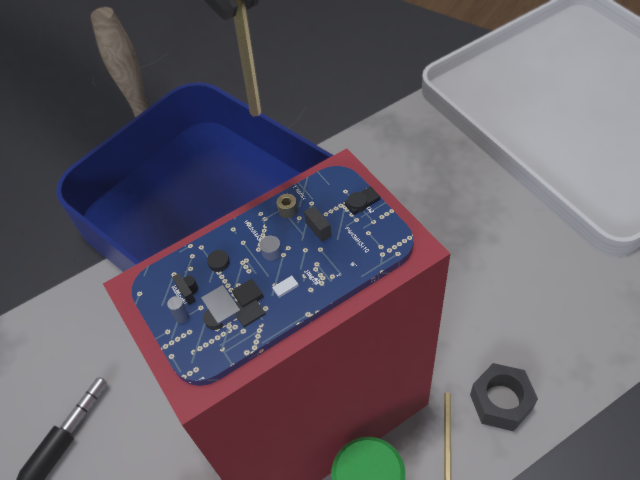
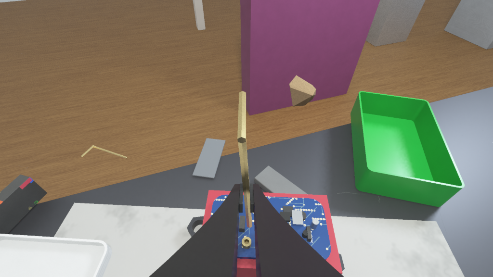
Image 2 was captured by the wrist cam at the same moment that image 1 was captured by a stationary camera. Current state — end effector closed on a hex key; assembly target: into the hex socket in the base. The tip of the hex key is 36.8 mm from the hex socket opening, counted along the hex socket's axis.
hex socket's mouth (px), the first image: (286,201)
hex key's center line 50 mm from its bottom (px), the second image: (244,171)
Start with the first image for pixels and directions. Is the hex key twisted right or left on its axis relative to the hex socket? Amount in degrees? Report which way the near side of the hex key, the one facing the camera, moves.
Can't tell exactly from this view: somewhere between 18° left and 13° right. I'd look again from closer, or from another side.
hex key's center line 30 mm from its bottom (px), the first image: (241,22)
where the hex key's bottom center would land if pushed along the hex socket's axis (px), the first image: (273,194)
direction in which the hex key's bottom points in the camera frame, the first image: [0.04, 0.59, 0.80]
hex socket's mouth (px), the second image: (246,241)
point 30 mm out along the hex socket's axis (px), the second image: (246,221)
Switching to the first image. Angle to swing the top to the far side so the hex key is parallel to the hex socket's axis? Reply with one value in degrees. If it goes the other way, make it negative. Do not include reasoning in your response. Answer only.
-1
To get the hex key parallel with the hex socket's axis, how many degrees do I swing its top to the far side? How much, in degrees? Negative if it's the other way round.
-1
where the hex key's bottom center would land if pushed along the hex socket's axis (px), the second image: (249,249)
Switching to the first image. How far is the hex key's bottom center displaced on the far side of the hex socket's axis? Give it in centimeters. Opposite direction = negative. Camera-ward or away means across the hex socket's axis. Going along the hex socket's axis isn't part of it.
0.4
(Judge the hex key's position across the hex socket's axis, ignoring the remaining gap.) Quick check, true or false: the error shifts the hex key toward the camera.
False
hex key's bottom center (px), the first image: (255,113)
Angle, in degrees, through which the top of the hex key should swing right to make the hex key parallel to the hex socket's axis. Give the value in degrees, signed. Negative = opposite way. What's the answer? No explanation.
-2
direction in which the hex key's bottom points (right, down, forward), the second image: [0.05, 0.69, 0.72]
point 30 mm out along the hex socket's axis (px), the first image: (273,137)
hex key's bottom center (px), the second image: (249,225)
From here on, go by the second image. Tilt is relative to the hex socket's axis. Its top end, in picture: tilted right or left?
left
